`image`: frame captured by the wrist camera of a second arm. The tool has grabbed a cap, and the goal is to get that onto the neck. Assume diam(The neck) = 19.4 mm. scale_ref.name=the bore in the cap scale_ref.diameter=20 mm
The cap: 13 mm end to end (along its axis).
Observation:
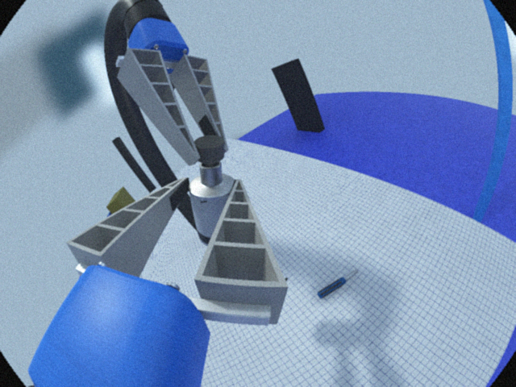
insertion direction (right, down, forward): [-0.05, 0.83, 0.56]
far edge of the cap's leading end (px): (209, 149)
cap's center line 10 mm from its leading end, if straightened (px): (209, 144)
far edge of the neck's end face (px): (209, 159)

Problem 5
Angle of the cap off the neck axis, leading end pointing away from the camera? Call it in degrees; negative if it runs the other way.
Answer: 8

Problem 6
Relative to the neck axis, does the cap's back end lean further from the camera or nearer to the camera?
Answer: nearer
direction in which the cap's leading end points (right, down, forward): [-0.09, 0.75, 0.66]
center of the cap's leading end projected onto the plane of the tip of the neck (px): (210, 166)

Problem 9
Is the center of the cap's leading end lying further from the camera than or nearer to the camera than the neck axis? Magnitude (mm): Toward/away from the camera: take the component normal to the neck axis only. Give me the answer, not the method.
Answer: 5.4 mm nearer
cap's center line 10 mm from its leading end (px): (209, 145)
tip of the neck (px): (210, 163)
